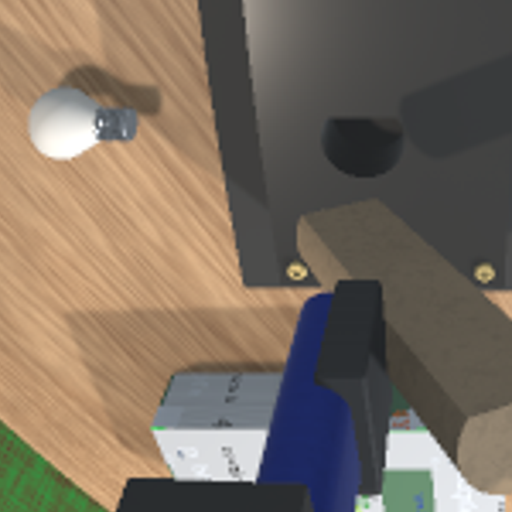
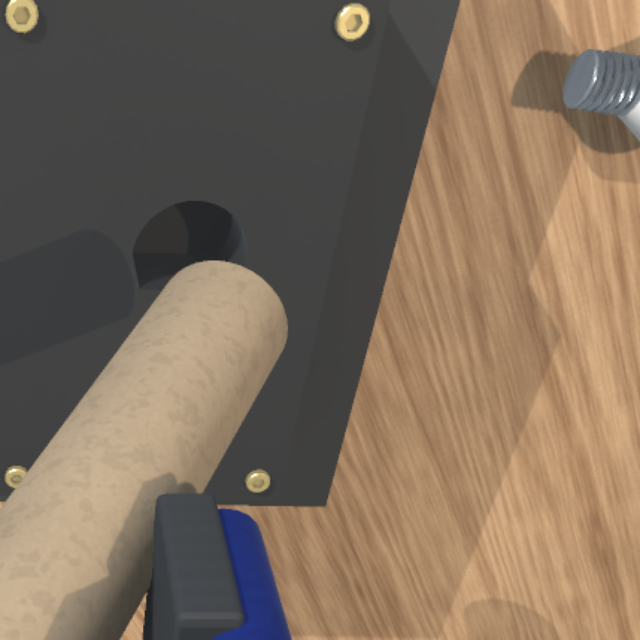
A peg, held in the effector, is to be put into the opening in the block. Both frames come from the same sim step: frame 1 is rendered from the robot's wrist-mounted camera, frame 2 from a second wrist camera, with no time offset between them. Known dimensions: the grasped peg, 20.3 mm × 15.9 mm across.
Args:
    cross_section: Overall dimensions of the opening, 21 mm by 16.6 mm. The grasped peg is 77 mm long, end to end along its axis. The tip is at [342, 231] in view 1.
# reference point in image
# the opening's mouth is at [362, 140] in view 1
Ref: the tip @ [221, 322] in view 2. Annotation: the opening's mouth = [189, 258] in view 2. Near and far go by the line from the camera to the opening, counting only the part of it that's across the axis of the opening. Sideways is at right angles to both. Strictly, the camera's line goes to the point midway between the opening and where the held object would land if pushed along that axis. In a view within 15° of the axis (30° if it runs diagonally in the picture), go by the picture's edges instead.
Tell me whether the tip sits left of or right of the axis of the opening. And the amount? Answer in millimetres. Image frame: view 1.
1 mm right
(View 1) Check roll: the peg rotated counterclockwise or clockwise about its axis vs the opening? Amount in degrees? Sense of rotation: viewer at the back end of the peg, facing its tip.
1 deg counterclockwise
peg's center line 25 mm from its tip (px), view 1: [384, 278]
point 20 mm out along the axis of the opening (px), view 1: [351, 179]
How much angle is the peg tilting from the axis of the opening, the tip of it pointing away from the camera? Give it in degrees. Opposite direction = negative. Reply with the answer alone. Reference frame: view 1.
18
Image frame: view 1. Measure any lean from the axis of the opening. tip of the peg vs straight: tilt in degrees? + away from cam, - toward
+18°
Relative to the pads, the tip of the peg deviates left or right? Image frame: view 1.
left
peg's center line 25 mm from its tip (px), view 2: [159, 418]
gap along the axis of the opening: 35 mm
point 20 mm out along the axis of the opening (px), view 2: [203, 306]
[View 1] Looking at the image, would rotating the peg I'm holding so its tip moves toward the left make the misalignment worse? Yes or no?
Yes
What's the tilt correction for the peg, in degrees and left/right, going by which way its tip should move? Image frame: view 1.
23° right
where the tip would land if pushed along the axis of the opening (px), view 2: [193, 234]
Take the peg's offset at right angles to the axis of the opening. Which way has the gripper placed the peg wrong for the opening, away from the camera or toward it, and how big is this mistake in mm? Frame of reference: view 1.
Away from the camera, 4 mm.
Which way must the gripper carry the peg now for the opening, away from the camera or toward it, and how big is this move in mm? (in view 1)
Toward the camera, 4 mm.
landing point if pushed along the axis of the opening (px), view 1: [362, 157]
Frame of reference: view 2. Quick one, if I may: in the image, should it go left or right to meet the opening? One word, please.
left
